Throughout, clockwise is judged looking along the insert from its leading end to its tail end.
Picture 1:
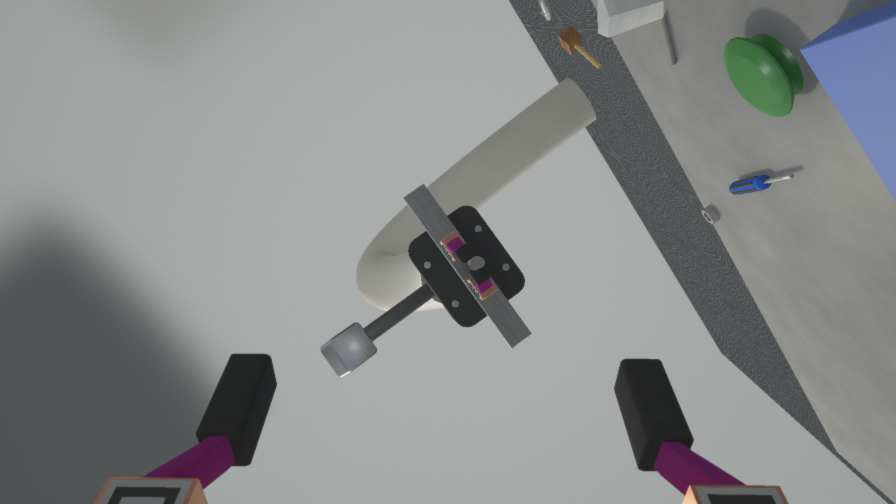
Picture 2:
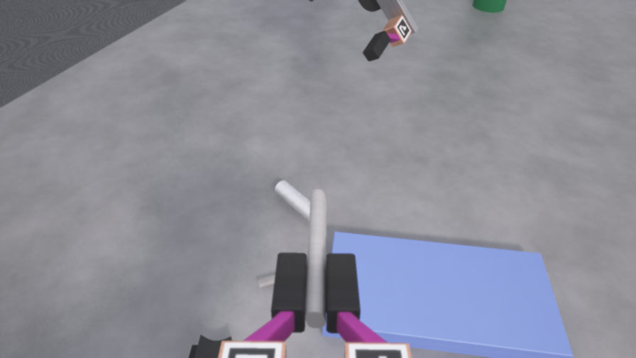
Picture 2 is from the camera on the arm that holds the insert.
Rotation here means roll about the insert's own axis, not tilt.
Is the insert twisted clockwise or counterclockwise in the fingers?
Clockwise

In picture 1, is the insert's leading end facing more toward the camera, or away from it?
Toward
